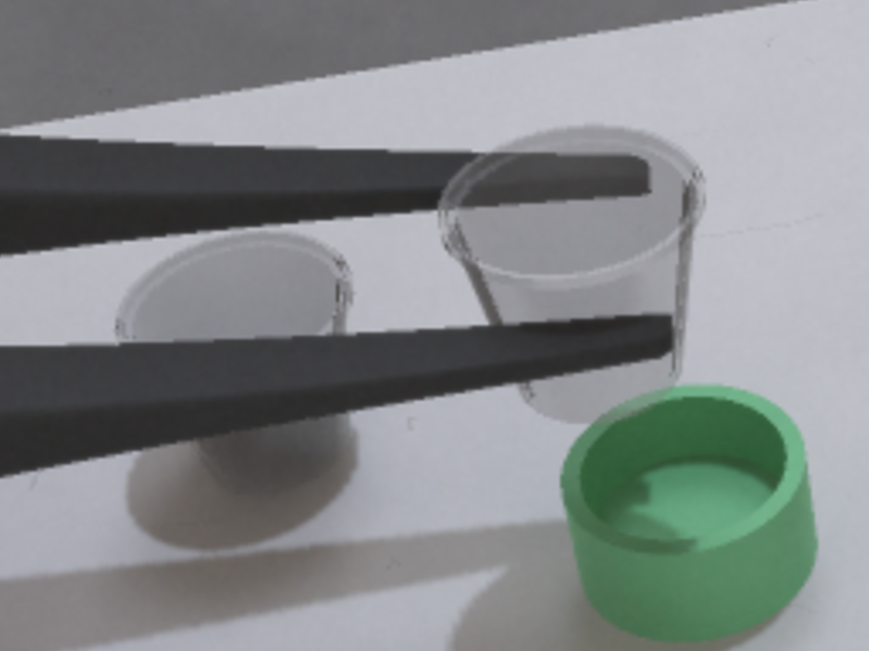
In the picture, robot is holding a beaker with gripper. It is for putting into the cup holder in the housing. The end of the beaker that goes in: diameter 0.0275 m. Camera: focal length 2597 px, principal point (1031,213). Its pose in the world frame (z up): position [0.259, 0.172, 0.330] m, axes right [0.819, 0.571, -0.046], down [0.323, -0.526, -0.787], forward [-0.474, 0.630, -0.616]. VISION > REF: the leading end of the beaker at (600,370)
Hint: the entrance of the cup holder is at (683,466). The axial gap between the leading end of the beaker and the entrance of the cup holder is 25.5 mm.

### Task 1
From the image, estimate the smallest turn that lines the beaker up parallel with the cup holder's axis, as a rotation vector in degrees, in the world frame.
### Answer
[2, 0, 0]
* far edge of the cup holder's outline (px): (669,399)
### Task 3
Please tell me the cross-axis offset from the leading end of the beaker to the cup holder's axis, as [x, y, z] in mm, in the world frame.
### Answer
[6.6, 8.5, 0.0]
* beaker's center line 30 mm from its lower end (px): (576,225)
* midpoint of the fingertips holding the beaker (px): (660,251)
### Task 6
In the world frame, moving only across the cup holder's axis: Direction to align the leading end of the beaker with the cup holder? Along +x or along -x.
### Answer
+x
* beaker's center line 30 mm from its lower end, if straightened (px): (572,229)
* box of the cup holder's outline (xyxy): [579, 396, 786, 539]
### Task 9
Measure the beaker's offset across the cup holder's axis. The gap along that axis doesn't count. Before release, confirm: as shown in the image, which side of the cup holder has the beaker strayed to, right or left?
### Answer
Left
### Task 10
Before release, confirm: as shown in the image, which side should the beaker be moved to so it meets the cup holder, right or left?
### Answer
Right
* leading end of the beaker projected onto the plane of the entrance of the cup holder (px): (621,481)
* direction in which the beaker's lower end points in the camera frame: [0.03, 0.81, 0.59]
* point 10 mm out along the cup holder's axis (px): (675,423)
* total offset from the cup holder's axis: 11 mm
